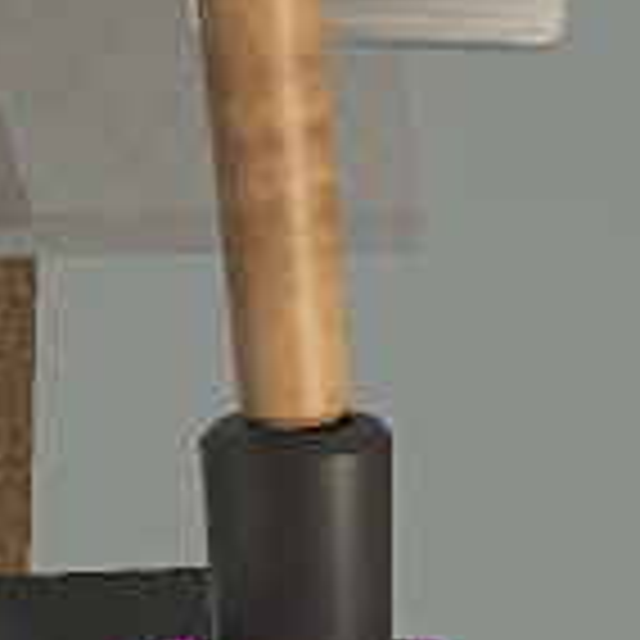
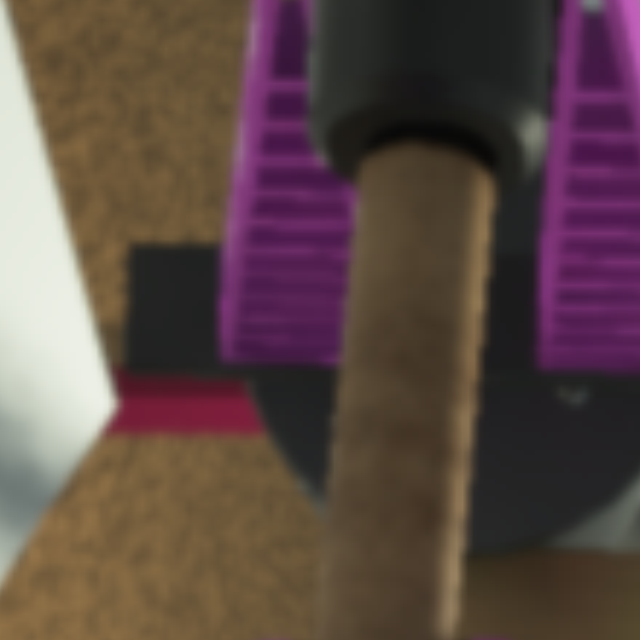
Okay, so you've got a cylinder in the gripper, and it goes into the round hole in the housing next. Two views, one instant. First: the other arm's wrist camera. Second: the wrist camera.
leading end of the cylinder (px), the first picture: (295, 420)
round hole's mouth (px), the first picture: (300, 421)
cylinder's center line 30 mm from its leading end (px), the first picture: (265, 73)
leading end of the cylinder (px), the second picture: (427, 168)
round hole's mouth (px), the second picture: (431, 155)
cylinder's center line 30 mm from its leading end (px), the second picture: (394, 522)
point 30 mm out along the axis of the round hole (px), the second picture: (419, 515)
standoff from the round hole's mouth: 0 mm
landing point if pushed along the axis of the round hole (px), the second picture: (427, 164)
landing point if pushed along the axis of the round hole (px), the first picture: (295, 424)
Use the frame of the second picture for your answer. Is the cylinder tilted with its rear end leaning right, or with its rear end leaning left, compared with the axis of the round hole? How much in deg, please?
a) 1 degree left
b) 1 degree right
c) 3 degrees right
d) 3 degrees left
d
